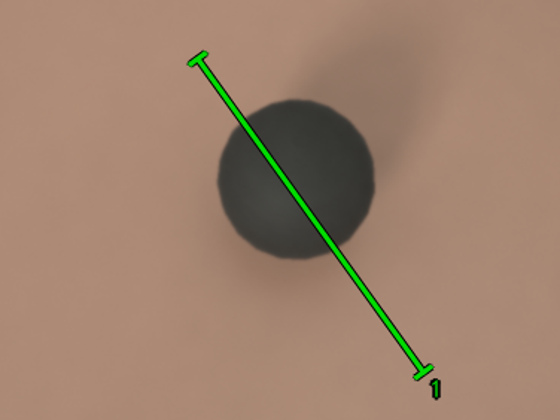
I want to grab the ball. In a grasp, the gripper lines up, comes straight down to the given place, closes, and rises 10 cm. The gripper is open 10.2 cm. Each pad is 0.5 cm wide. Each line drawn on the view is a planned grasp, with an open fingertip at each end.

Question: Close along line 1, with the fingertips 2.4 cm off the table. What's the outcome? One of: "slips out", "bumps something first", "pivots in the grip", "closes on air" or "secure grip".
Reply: secure grip
